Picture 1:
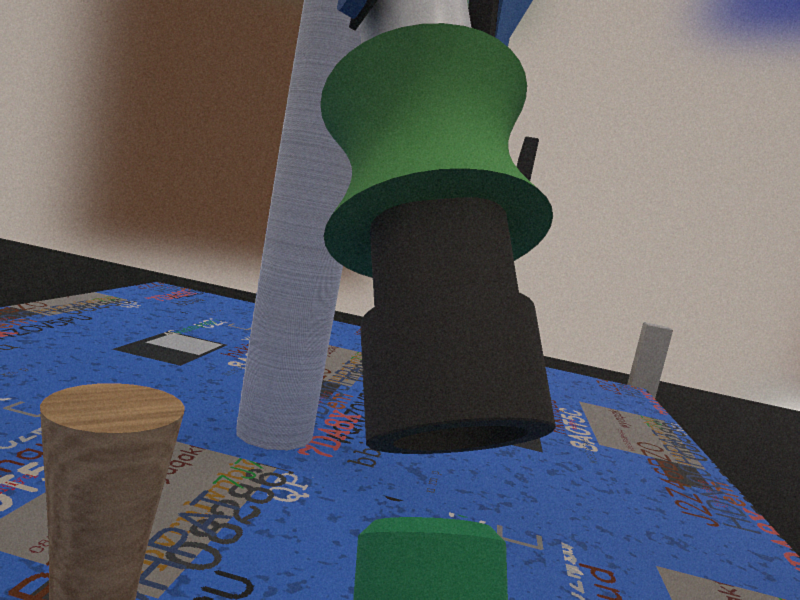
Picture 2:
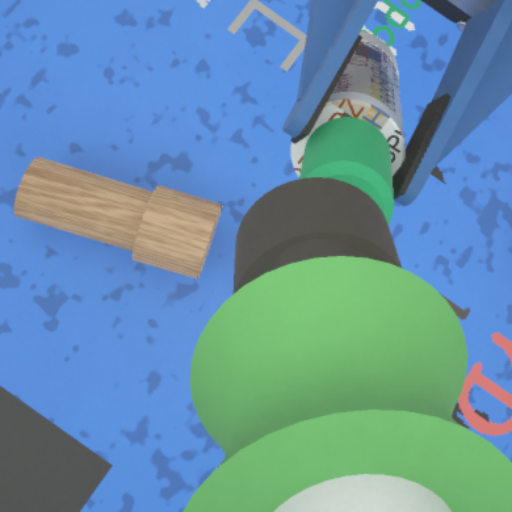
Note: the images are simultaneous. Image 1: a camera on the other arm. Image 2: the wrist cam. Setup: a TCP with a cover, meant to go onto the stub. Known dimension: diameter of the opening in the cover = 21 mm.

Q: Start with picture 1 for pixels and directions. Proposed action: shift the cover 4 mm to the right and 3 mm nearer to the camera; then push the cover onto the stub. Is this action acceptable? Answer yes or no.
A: No. That move goes the wrong way. Tilt the cover's back end 7 deg to the right and 5 deg further from the camera, pivoting on its leading end. Move the cover 4 mm to the left and 3 mm nearer to the camera. Then push it straight on.
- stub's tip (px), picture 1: (431, 525)
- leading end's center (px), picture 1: (460, 439)
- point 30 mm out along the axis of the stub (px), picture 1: (436, 331)
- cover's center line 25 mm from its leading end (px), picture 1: (444, 293)
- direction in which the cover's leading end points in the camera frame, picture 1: [0.07, 0.92, -0.38]
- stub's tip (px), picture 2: (343, 210)
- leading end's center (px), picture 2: (313, 246)
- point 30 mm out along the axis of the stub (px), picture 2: (338, 296)
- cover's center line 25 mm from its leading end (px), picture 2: (324, 328)
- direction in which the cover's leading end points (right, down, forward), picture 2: [-0.12, -0.37, 0.92]
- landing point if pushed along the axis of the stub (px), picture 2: (318, 212)
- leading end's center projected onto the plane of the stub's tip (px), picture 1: (459, 529)

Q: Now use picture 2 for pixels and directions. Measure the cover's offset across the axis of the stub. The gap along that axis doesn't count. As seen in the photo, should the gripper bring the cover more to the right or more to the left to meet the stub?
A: It should bring it more to the right.
